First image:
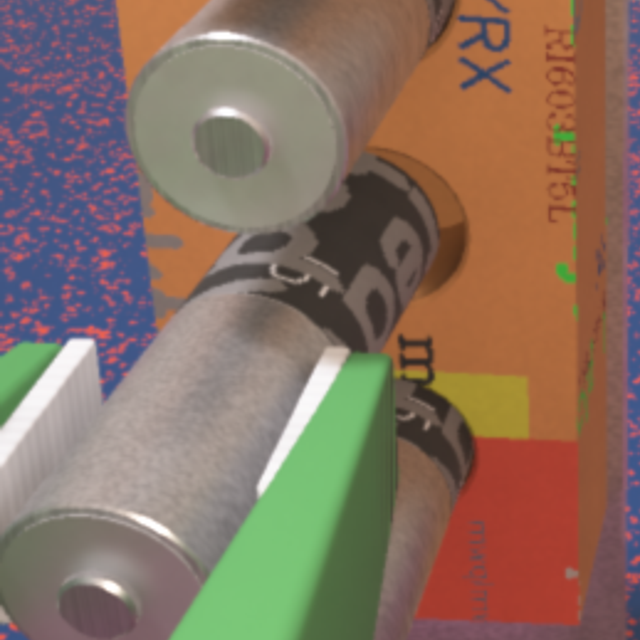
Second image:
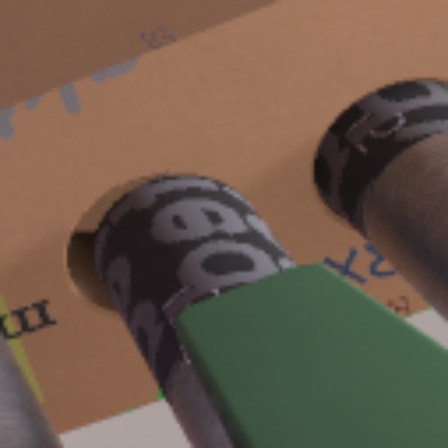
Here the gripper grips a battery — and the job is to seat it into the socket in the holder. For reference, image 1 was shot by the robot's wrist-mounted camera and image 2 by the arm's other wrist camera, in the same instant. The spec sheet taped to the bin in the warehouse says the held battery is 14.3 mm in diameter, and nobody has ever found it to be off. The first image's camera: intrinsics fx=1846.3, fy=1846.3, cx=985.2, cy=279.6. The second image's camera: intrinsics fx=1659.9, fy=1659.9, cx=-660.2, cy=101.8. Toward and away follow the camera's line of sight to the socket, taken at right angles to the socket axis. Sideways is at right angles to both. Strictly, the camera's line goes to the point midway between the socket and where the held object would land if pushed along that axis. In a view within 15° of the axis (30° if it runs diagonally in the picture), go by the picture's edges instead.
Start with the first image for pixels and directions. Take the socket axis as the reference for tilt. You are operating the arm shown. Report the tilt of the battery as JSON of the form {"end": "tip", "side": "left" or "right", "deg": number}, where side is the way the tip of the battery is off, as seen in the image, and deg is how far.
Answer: {"end": "tip", "side": "right", "deg": 2}

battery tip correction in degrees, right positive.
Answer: -2

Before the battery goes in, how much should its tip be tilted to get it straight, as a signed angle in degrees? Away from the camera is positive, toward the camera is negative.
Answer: +5°

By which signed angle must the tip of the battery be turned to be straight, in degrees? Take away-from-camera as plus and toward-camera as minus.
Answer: +5°

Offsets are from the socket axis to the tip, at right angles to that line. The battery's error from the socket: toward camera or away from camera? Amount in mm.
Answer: Toward camera, 1 mm.

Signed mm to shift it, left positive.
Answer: -2 mm
